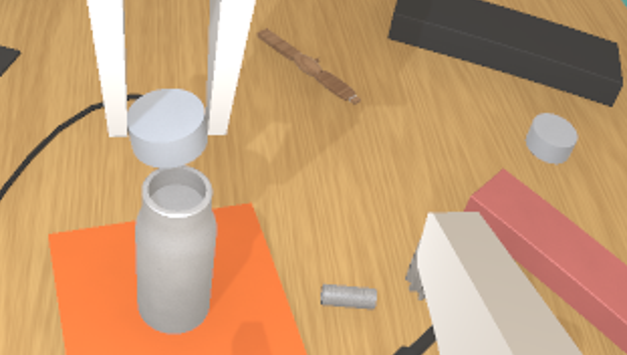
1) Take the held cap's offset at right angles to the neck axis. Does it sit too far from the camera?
Yes.
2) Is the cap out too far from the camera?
Yes
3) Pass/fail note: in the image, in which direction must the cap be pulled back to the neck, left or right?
Right
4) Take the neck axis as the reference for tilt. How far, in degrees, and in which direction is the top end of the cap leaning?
7.9° to the left
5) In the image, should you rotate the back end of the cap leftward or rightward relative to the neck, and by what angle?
Rightward, 7.9°
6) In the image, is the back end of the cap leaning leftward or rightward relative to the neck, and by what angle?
Leftward, 7.9°
